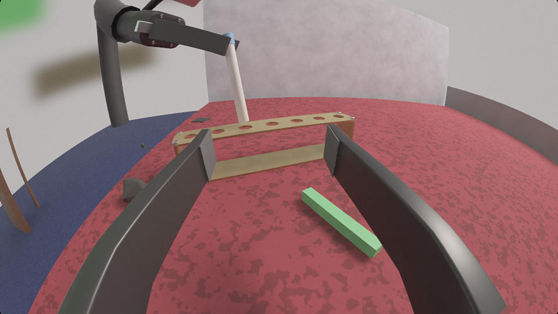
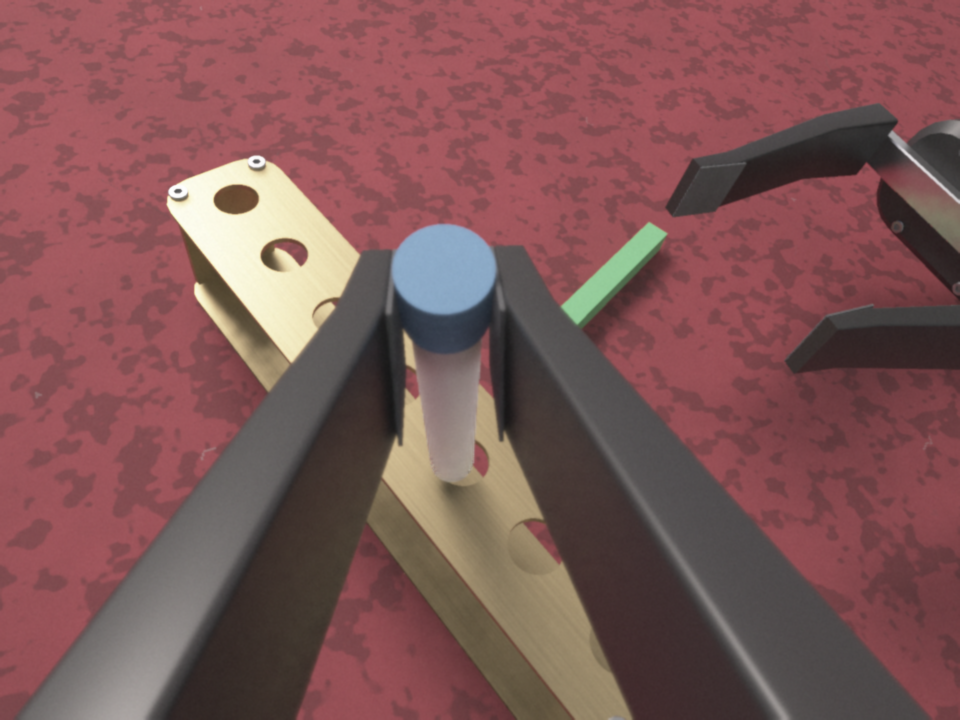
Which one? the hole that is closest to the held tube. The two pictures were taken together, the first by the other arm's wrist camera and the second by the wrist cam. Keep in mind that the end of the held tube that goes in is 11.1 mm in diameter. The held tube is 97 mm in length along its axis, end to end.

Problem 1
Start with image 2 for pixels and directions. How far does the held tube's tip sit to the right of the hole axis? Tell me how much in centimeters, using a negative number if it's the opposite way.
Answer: -0.26
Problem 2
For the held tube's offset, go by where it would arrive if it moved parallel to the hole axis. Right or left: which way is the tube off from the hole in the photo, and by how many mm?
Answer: Left, 2.6 mm
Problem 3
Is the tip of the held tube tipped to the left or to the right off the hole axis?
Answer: Right
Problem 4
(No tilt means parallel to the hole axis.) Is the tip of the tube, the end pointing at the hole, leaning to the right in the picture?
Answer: Yes
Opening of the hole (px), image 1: (245, 127)
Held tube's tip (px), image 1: (244, 121)
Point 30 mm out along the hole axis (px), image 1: (243, 98)
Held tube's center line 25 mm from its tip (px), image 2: (450, 433)
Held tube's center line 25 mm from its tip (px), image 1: (239, 98)
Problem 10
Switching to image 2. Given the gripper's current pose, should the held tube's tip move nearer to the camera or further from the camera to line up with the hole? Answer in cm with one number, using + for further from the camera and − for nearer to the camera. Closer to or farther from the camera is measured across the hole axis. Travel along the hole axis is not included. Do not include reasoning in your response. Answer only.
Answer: 0.35
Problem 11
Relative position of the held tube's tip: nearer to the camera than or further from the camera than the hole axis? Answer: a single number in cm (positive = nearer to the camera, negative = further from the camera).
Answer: 0.35
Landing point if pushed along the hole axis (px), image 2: (450, 469)
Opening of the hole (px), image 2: (462, 460)
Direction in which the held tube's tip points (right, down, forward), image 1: [0.19, 0.94, 0.28]
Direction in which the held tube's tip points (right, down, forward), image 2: [-0.03, 0.39, 0.92]
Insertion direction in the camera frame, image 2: [-0.13, 0.57, 0.81]
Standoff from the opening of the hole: 0.47 cm
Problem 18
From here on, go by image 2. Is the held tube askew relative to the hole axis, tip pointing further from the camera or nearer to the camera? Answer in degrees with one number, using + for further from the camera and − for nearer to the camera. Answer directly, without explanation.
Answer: 13.0
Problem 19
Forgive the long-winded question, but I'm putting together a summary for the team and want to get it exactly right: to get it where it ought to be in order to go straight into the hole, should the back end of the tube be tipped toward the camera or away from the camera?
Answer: Away
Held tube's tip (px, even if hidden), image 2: (451, 461)
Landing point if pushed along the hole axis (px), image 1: (244, 126)
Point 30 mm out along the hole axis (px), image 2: (476, 401)
